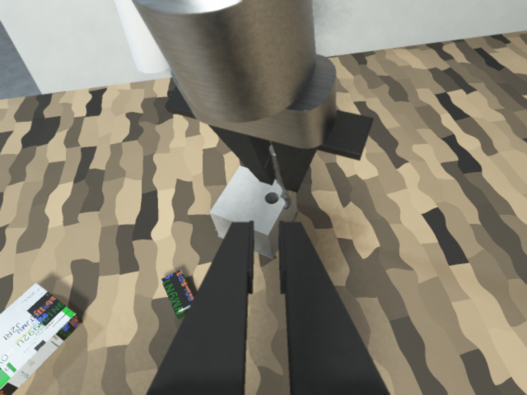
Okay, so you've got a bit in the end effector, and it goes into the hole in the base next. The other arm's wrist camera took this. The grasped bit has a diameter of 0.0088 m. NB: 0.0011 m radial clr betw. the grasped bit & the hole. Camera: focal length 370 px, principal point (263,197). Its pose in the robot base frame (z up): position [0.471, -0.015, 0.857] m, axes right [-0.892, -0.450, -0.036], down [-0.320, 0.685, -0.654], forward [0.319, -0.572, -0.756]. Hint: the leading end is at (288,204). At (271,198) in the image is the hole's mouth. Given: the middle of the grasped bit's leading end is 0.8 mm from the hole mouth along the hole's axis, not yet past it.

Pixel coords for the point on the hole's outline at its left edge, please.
(264,198)

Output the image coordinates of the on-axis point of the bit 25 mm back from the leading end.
(284,190)

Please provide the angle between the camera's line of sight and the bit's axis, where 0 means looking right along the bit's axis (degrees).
24.6 degrees

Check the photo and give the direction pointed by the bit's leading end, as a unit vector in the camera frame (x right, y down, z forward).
[0.15, 0.42, 0.89]

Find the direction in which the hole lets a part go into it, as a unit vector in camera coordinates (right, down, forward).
[0.10, 0.56, 0.83]

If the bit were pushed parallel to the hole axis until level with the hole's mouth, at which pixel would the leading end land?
(288,205)

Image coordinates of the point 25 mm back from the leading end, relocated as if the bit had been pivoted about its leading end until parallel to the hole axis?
(286,185)

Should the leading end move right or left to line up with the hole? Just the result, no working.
Left

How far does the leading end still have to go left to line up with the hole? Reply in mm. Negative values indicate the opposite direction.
11.7

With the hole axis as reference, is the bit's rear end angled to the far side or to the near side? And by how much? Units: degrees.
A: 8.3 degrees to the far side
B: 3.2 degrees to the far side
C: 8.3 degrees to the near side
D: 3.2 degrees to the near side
C

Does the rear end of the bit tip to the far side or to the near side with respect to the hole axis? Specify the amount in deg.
Near side, 8.3 degrees

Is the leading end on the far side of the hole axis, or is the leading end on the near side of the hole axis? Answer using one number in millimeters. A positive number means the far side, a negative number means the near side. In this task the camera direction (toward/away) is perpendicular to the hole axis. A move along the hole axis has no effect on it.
-8.2

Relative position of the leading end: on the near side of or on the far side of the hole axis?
Near side

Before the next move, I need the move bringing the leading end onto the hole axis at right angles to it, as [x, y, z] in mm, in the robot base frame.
[14.2, -1.2, 0.2]

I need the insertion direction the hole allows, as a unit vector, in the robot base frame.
[0.00, -0.13, -0.99]
